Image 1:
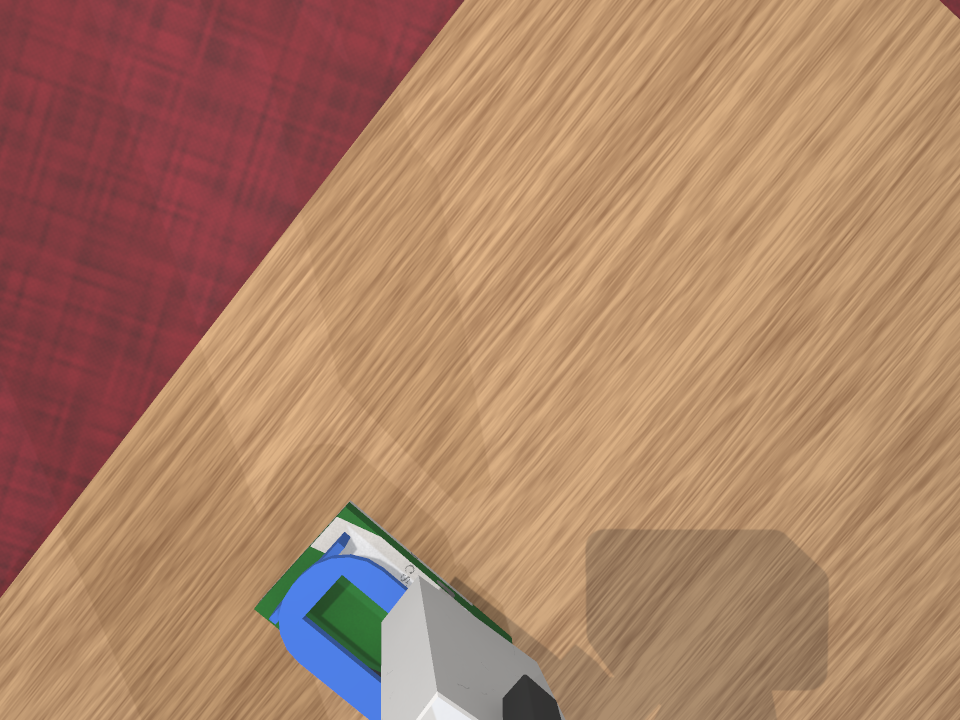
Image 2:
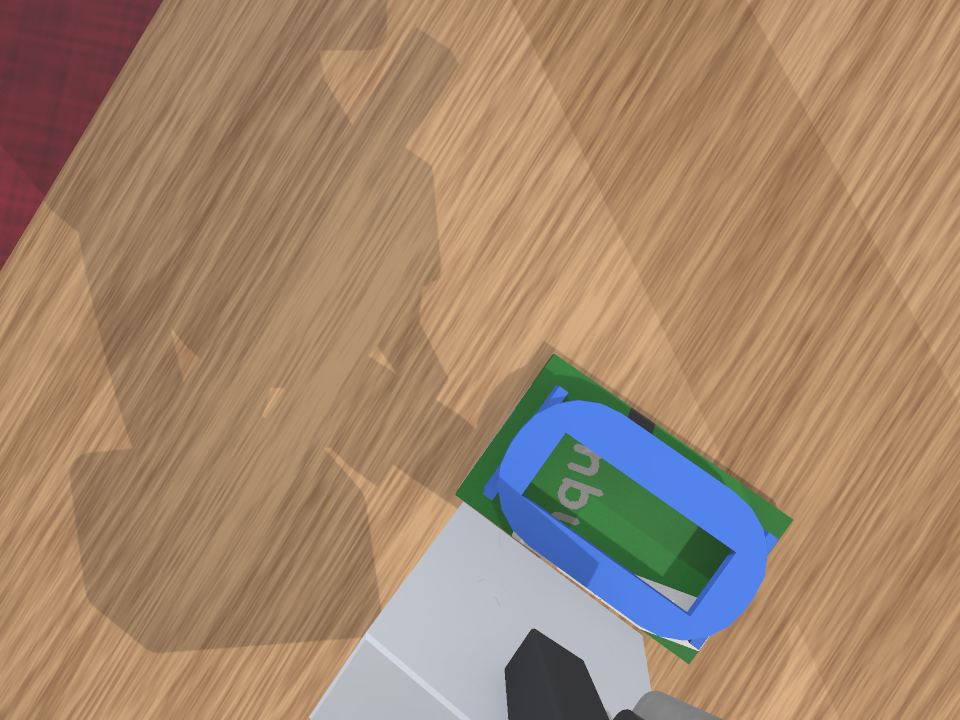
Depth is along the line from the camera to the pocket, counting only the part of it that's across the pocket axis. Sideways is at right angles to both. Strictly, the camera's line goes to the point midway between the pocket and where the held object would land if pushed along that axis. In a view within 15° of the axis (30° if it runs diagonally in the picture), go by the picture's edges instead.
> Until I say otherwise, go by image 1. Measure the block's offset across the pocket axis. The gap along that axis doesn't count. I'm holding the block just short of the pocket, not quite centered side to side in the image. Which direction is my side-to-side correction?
Leftward.

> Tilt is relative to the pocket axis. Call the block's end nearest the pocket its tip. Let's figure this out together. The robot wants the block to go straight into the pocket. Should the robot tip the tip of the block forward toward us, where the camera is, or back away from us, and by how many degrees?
Forward toward us, 5 degrees.

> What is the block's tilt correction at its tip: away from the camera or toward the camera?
The tip needs 5° toward the camera.

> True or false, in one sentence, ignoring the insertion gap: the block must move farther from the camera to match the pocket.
True, it must move farther from the camera.

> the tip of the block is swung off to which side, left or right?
left
